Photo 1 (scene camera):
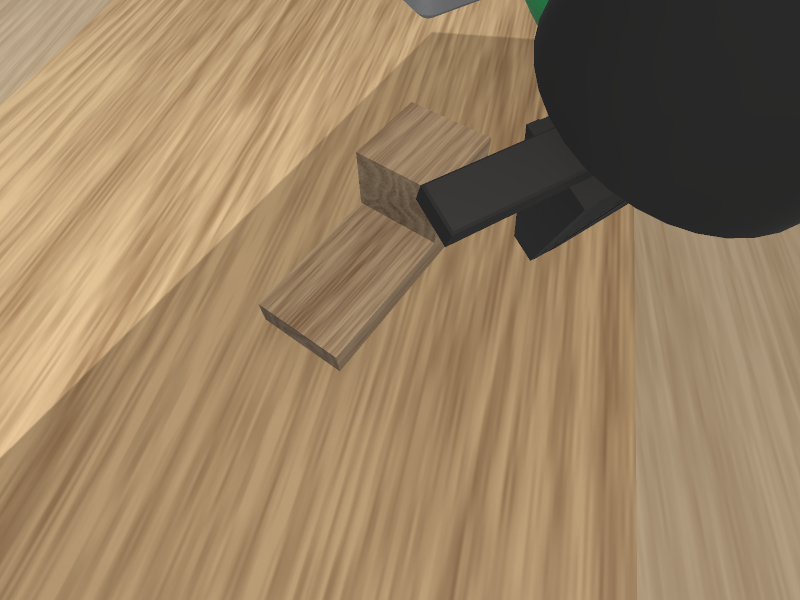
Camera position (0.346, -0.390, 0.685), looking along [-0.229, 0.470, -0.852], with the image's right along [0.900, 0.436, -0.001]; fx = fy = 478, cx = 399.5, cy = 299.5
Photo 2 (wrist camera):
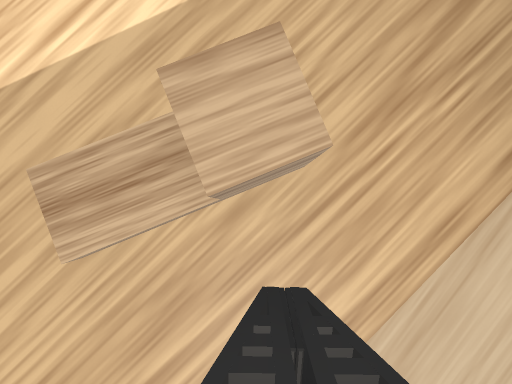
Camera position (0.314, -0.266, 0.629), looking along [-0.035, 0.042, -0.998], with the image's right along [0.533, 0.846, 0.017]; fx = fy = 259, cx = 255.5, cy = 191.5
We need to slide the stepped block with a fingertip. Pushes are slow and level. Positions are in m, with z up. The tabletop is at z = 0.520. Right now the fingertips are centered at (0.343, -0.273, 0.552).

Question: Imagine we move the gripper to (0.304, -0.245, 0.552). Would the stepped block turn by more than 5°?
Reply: Yes.

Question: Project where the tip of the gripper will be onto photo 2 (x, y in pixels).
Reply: (294, 140)
